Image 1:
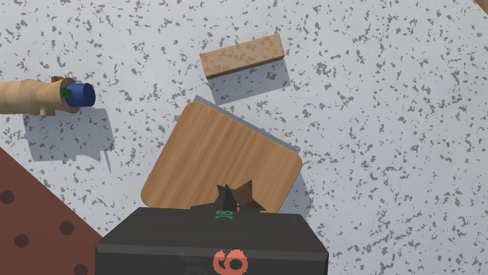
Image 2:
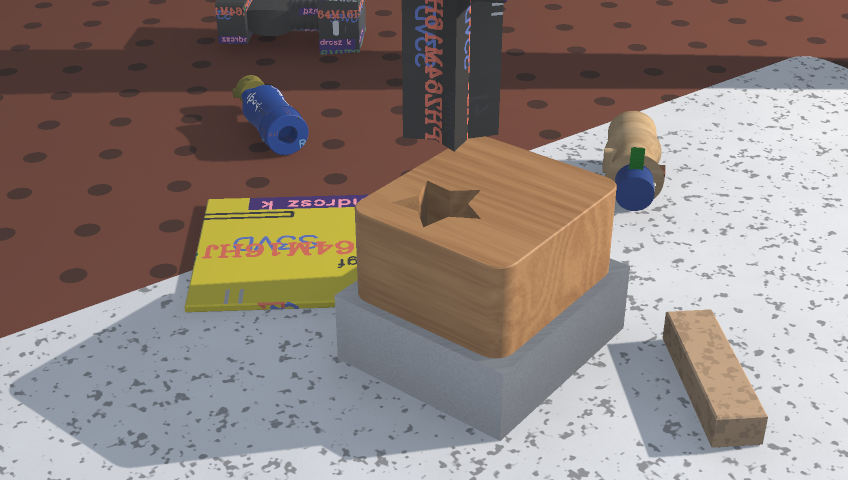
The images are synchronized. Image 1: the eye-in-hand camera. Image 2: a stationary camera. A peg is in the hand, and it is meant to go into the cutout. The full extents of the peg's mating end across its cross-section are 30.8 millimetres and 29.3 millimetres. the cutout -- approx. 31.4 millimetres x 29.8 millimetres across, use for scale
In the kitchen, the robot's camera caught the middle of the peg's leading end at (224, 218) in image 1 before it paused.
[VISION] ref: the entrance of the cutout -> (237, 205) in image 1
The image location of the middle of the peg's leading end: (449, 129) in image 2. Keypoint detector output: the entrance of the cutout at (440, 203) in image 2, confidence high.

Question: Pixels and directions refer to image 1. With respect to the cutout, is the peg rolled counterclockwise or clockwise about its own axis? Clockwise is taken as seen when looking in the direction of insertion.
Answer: counterclockwise
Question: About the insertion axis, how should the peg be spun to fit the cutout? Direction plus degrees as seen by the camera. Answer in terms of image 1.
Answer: CW 24.8°
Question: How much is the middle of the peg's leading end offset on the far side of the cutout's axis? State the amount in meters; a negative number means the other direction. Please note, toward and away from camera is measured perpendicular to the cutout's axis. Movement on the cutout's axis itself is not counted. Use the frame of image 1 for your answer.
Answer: -0.0015
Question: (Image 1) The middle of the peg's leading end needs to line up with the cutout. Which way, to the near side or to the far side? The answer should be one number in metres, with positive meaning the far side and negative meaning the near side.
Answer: 0.0015
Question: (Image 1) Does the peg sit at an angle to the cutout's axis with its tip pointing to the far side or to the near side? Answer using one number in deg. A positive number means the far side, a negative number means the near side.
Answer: 0.2
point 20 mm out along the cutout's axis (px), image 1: (238, 218)
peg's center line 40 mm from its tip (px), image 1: (219, 264)
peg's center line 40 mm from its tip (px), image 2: (450, 11)
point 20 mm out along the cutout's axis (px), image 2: (440, 149)
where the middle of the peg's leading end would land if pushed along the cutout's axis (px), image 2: (448, 194)
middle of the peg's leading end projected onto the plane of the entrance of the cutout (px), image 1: (226, 202)
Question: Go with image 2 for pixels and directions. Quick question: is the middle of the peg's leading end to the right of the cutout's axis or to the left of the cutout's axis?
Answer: right
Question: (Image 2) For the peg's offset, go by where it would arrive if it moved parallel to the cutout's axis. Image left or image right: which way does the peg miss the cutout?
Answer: Image right
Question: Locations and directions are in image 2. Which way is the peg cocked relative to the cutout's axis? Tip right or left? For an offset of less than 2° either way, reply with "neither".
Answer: neither
